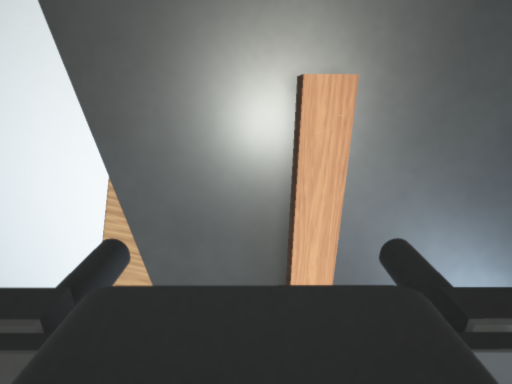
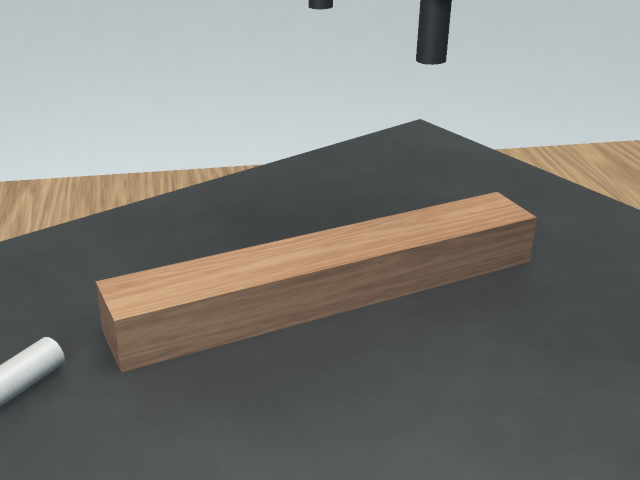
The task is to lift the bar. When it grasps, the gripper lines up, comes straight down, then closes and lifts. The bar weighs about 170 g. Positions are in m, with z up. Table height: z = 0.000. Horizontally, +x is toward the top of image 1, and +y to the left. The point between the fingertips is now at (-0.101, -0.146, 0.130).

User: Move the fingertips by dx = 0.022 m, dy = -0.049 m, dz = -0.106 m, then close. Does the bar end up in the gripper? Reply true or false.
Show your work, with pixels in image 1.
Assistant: Open fingertips: (248, 152) and (388, 152)
Their height above the table: 0.024 m
Way in: clear.
The fingers overlap it by 0.006 m from their tips.
Width at the pads: 0.037 m
Once gripped, the pads press on it head-on.
Weight: about 170 g
Center of mass: (312, 227), 0.069 m horizontally from the middle of where it's gripped
The pads can hold that.
Answer: true
